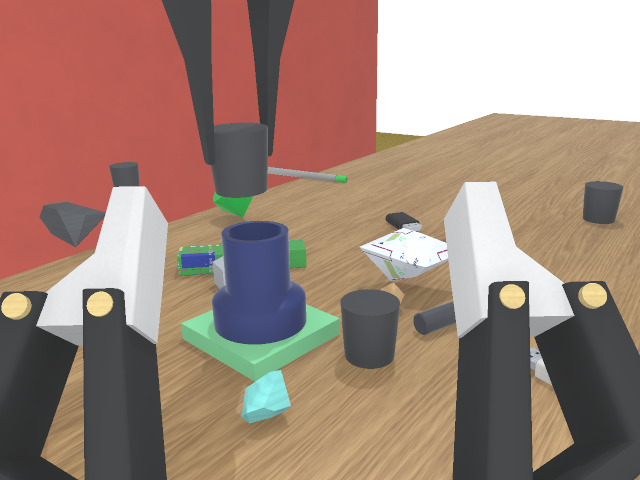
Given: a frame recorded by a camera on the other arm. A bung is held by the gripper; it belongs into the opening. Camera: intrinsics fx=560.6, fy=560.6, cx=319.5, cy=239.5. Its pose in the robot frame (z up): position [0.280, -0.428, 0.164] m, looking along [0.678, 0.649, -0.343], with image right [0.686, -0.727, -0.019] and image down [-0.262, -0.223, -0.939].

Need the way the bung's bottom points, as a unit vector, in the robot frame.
[0.02, 0.01, -1.00]
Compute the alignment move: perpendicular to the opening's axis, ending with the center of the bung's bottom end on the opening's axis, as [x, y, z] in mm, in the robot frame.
[6.8, -0.6, 0.0]
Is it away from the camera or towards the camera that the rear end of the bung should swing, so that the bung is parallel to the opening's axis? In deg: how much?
away, 1.5°
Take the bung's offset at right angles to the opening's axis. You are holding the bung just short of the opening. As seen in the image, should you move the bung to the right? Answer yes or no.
Yes
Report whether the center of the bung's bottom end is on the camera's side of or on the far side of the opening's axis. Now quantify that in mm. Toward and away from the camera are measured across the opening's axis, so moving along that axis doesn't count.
camera's side, 3.8 mm
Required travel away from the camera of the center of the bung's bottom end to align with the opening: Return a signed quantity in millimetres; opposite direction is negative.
3.8
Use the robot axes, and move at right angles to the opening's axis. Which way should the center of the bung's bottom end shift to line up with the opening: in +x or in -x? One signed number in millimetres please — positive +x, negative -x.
6.8
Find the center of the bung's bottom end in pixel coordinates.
(241, 190)
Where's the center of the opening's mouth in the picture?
(255, 231)
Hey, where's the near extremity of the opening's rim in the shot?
(255, 240)
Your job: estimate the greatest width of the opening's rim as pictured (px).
55 px
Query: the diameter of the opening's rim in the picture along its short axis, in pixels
18 px
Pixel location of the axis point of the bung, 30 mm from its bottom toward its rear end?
(236, 132)
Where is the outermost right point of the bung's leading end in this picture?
(267, 188)
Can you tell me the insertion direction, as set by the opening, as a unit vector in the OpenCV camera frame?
[0.02, 0.94, 0.34]
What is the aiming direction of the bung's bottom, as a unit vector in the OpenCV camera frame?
[0.02, 0.93, 0.37]
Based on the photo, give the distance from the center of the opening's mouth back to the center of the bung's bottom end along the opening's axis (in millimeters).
24.2 mm
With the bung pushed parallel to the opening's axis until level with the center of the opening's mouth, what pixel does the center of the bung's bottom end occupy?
(244, 234)
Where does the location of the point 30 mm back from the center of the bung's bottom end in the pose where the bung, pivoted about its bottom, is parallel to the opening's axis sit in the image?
(237, 132)
